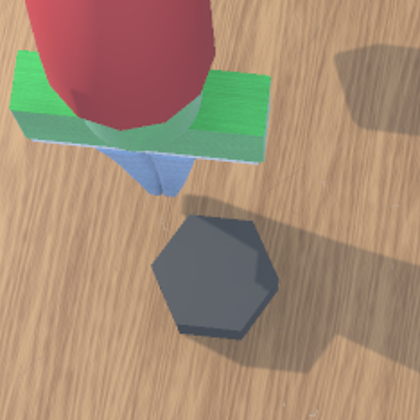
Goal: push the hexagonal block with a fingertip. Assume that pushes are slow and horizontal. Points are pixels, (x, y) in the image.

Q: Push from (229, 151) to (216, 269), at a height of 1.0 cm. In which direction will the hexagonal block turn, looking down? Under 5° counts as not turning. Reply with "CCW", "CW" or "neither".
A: neither
